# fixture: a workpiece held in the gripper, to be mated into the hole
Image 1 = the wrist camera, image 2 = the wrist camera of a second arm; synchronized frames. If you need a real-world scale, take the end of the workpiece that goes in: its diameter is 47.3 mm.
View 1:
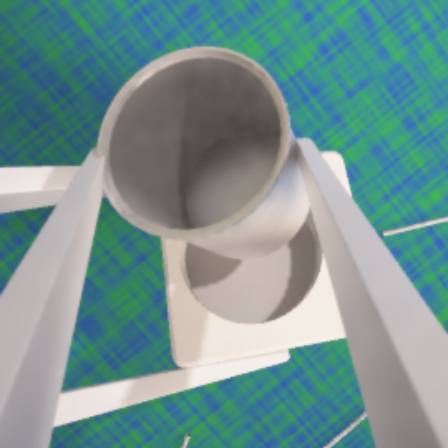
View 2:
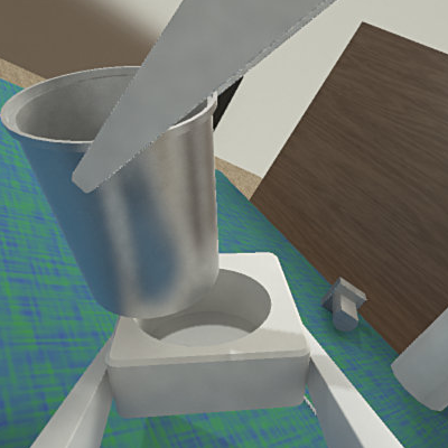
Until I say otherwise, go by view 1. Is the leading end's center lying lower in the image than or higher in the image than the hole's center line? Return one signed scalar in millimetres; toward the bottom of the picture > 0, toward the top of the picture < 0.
-16.9

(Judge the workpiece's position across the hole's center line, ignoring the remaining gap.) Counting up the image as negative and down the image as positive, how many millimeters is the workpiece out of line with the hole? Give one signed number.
-16.9 mm

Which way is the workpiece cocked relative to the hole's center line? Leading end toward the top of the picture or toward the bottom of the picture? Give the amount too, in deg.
1 degree down

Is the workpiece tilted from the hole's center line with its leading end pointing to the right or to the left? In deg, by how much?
14 degrees right

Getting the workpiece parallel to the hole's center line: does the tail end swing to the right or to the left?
right
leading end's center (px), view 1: (246, 191)
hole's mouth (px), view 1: (250, 245)
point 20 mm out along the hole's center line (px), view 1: (250, 236)
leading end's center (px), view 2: (155, 269)
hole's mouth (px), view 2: (202, 301)
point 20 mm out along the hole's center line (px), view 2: (200, 255)
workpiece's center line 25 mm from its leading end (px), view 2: (141, 212)
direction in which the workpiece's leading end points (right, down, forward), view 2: [0.01, 0.71, 0.70]
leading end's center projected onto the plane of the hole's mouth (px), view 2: (159, 301)
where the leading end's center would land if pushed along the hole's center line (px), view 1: (246, 199)

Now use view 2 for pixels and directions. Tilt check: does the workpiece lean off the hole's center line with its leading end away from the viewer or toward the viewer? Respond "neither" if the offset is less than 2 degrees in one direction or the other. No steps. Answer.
away

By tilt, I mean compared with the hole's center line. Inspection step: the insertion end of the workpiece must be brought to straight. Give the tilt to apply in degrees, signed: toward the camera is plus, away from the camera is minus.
13°
